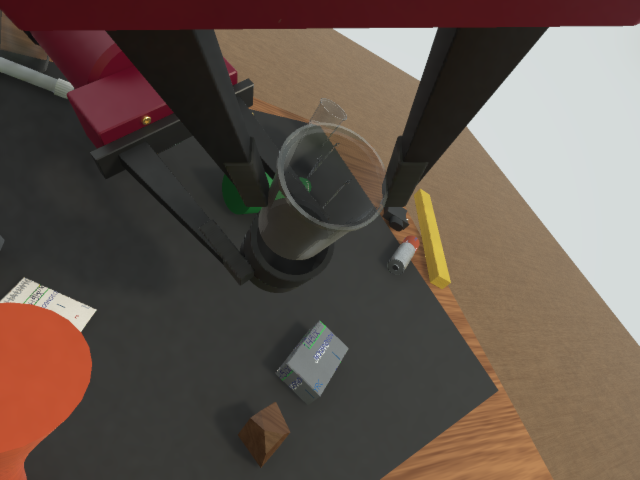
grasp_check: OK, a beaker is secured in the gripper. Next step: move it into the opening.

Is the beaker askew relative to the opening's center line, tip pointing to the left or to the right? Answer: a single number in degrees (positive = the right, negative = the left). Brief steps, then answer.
Tip at [294, 225]
30 mm back along its center line: [317, 196]
If it were straight, that would be at [316, 199]
The difference has a component of 1.9 px to the right
At about 2.65 px/mm, that's 1.9 / 2.65 = 0.7 mm
Its back end leans asin(0.7 / 30) = 1° that way, so its tip points to the left
Answer: -1
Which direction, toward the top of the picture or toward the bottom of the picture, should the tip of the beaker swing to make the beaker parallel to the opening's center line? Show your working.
Tip at [294, 225]
30 mm back along its center line: [317, 196]
If it were straight, that would be at [316, 199]
The difference has a component of 4.2 px toward the top of the picture
At about 2.57 px/mm, that's 4.2 / 2.57 = 1.6 mm
Its back end leans asin(1.6 / 30) = 3° that way, so its tip points toward the bottom of the picture
Answer: Up
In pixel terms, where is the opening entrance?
[293, 238]
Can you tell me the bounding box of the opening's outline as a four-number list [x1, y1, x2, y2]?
[256, 203, 328, 275]
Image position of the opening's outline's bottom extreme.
[293, 274]
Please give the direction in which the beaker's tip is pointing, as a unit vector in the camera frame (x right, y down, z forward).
[-0.34, 0.32, 0.89]
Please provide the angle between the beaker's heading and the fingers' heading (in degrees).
21°
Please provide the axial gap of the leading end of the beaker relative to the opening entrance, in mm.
17.0 mm
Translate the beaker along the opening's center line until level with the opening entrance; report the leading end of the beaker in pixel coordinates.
[285, 236]
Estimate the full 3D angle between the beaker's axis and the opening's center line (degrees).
3°
